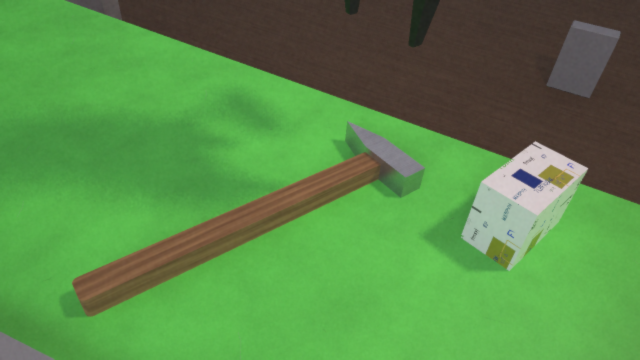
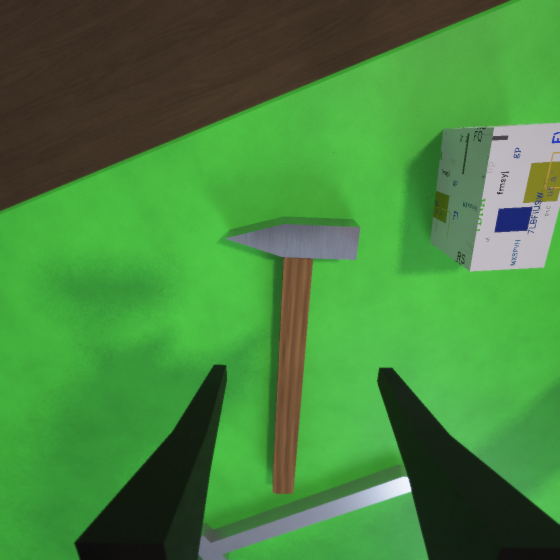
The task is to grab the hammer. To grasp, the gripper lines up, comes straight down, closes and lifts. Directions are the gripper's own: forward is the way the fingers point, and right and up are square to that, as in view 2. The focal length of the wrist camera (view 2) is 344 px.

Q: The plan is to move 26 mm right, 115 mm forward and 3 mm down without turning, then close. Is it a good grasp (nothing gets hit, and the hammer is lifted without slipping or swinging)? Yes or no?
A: No

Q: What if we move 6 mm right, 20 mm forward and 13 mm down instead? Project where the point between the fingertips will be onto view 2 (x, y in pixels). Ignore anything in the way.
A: [312, 367]

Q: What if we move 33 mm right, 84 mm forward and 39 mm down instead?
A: [344, 339]

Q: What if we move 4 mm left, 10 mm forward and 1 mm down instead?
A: [290, 358]

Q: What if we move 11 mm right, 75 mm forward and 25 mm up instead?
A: [317, 246]
